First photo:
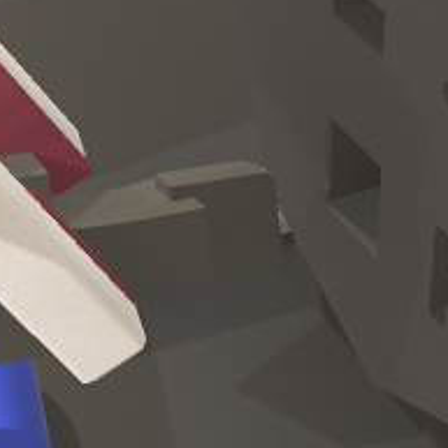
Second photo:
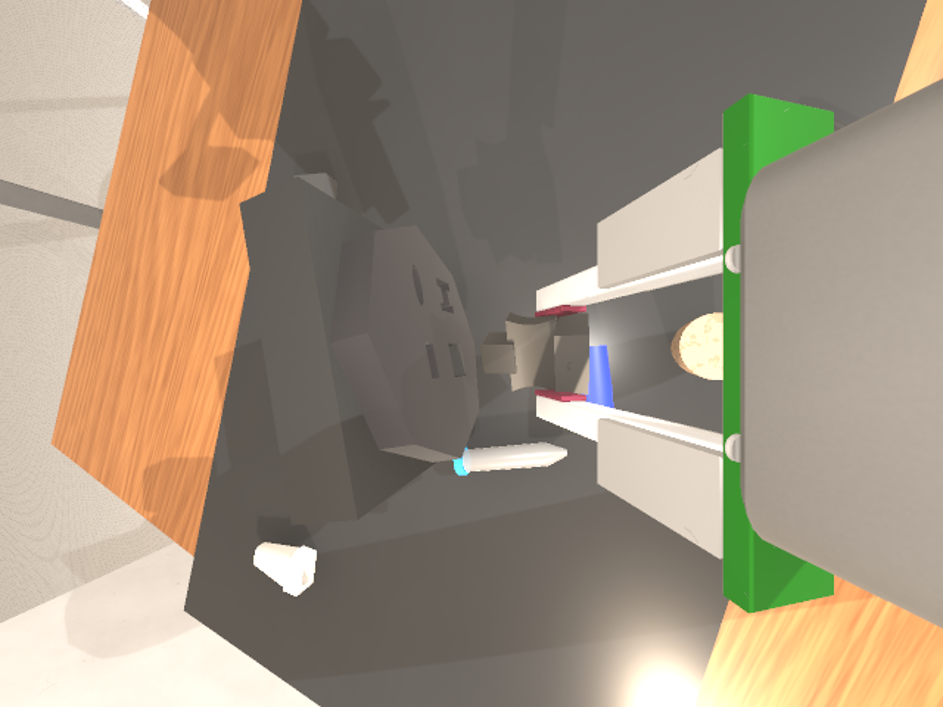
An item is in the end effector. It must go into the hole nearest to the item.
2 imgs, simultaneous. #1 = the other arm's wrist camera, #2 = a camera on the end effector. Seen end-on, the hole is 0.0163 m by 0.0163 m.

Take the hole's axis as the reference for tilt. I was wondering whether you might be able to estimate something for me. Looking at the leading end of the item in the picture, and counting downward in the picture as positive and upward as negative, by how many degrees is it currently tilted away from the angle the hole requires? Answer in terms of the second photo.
-11.9°
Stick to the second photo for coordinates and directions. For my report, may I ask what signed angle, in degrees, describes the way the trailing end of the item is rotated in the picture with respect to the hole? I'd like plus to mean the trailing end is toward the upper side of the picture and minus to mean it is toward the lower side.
-11.9°
